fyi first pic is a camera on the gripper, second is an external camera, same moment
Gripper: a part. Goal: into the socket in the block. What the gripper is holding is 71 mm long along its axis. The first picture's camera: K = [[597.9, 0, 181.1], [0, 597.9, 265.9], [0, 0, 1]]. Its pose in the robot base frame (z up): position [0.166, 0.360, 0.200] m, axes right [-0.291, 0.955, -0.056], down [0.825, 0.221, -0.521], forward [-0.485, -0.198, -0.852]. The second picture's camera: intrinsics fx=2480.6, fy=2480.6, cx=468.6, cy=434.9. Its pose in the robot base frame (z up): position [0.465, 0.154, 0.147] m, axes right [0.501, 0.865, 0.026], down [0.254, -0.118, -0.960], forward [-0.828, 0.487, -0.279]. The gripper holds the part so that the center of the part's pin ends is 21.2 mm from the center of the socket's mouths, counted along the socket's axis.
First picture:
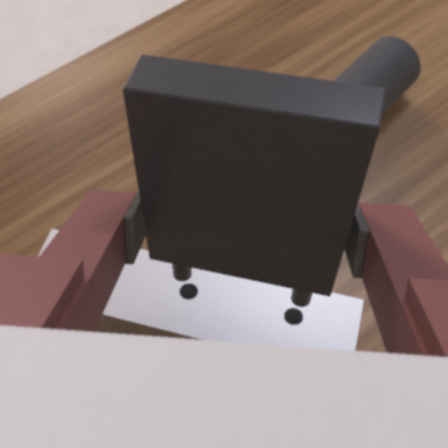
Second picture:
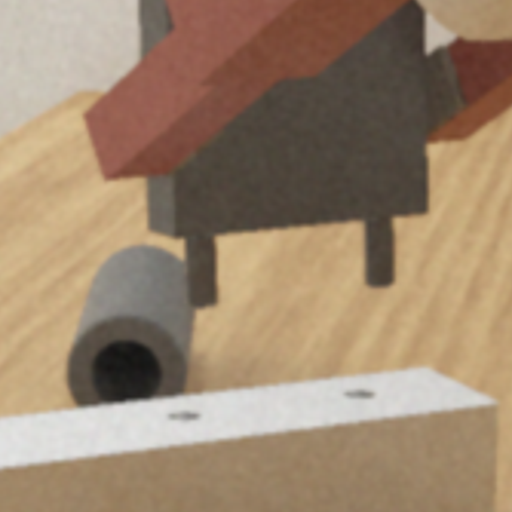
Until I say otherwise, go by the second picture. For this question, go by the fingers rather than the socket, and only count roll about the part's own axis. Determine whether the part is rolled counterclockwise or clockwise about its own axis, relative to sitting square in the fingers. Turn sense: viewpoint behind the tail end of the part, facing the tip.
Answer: clockwise
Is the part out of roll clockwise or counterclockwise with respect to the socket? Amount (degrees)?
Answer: counterclockwise, 1.0°
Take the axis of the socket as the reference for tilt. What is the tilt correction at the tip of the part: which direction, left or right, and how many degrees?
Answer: Left, 2.0°
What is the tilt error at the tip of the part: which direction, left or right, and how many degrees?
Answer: Right, 2.0°
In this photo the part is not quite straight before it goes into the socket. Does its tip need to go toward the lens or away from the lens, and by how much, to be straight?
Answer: Away from the lens, 2.8°
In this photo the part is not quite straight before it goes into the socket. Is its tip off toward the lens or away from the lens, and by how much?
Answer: Toward the lens, 2.8°
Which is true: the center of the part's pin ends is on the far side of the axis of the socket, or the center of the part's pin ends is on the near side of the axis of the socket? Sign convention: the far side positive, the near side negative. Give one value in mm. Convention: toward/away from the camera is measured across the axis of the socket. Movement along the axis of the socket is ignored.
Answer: -4.7
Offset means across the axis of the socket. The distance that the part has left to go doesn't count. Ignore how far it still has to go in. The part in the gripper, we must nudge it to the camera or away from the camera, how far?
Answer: Away from the camera, 4.7 mm.
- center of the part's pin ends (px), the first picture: [240, 287]
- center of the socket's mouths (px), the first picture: [240, 303]
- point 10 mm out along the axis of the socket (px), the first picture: [241, 288]
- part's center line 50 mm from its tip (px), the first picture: [247, 164]
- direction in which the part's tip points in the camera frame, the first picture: [0.05, 0.57, 0.82]
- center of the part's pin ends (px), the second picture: [293, 296]
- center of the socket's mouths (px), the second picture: [273, 405]
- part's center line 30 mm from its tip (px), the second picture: [288, 125]
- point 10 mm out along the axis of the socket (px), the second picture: [274, 351]
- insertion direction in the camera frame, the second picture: [-0.03, 0.96, 0.28]
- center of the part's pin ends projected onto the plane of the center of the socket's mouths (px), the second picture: [292, 412]
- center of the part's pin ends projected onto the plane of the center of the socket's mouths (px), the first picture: [238, 319]
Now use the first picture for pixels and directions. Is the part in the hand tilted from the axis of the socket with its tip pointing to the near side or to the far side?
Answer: near side
